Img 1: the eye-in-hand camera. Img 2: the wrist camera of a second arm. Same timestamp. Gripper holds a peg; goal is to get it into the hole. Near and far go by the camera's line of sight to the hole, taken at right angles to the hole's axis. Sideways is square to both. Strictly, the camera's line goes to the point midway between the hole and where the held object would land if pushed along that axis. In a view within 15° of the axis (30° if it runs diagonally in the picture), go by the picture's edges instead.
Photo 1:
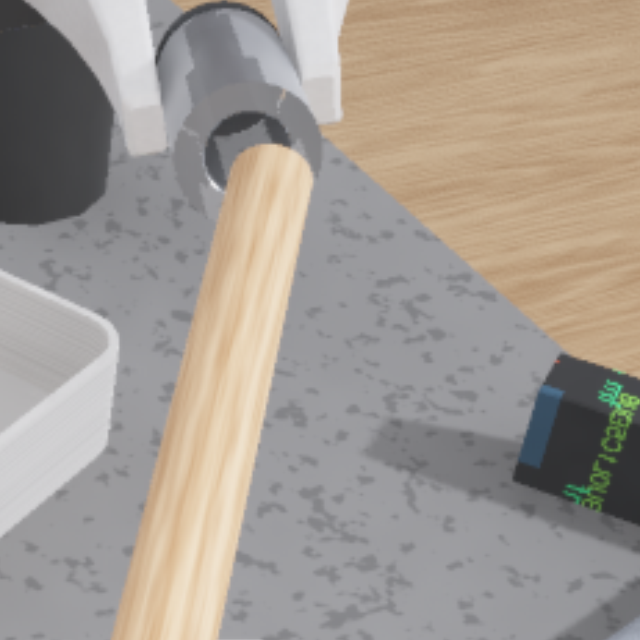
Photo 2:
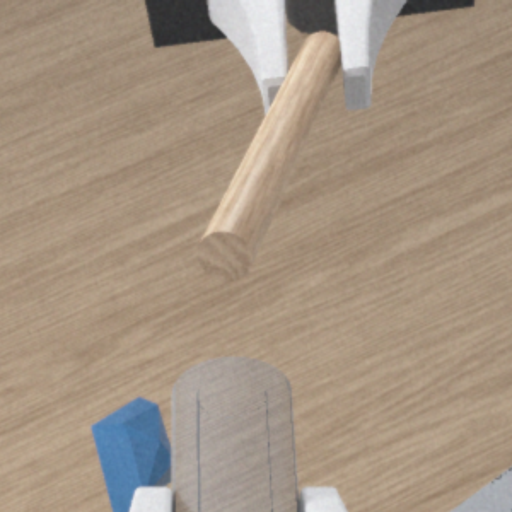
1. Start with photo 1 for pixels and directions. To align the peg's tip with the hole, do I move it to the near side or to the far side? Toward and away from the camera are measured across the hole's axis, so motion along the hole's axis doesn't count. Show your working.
Photo 1: tip at [271, 178], hole at [248, 155]
Photo 2: tip at [224, 256], hole at [231, 394]
Let g be the gap along the axis, d the offset away from photo 1's camera, and s the offset to the right in photo 1
s ≈ 1.1 mm
In photo 1 it looks 2.1 mm out along the axis: 0.33 g + 0.95 d - 0.01 s = 2.1
In photo 2 it looks 14.1 mm out along the axis: 0.79 g - 0.59 d + 0.15 s = 14.1
Solving: g = 15.3 mm, d = -3.1 mm
So: Far side
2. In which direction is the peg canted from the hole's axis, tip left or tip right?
Right
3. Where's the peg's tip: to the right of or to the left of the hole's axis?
Right
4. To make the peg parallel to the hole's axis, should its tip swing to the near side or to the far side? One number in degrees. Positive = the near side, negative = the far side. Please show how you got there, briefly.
Tip at [271, 178]
30 mm back along its center line: [204, 468]
If it were straight, that would be at [328, 347]
The difference has a component of 90.6 px to the far side
At about 15.14 px/mm, that's 90.6 / 15.14 = 6.0 mm
Its rear end leans asin(6.0 / 30) = 12° that way, so its tip points to the near side
So: -12
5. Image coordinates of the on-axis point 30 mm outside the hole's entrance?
[294, 299]
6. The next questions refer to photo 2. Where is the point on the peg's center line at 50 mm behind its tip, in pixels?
[314, 69]
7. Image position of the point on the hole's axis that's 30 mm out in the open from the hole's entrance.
[225, 181]
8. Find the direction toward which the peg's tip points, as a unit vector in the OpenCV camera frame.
[-0.27, 0.62, -0.73]
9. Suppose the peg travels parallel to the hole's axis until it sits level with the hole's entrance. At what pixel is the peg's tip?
[228, 373]
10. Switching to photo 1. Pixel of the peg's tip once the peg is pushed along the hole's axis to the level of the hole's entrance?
[249, 114]
